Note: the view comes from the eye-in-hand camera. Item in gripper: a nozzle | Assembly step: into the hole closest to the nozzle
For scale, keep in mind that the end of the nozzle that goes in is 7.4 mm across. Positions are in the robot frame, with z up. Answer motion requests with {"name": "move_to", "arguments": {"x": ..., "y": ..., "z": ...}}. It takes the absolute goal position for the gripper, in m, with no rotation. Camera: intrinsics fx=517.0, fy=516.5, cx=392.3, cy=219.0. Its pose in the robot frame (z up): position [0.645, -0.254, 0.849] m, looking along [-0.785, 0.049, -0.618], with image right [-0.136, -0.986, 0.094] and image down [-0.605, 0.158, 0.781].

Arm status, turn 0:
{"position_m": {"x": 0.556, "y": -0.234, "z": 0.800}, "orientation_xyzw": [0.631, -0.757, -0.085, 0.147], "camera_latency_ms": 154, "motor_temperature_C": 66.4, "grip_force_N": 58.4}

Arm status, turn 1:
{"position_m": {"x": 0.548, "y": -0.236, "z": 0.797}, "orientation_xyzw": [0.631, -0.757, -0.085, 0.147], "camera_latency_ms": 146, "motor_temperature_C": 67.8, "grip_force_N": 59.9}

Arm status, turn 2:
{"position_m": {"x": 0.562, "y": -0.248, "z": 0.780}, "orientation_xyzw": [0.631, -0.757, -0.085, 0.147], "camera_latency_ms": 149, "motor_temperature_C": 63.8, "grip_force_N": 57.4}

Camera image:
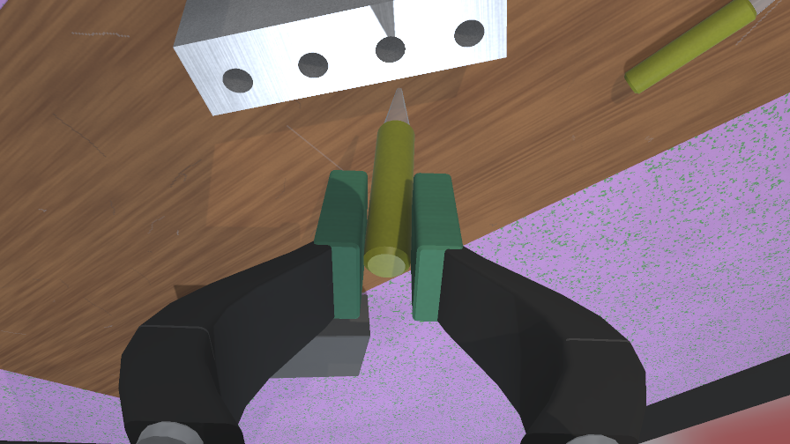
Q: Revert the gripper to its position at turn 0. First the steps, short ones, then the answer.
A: Now at {"x": 0.562, "y": -0.248, "z": 0.780}
Move by {"x": -0.006, "y": 0.014, "z": 0.020}
x: 0.562 - 0.006 = 0.556
y: -0.248 + 0.014 = -0.234
z: 0.780 + 0.020 = 0.800
Answer: {"name": "move_to", "arguments": {"x": 0.556, "y": -0.234, "z": 0.800}}
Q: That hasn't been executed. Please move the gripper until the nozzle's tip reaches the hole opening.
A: {"name": "move_to", "arguments": {"x": 0.567, "y": -0.247, "z": 0.769}}
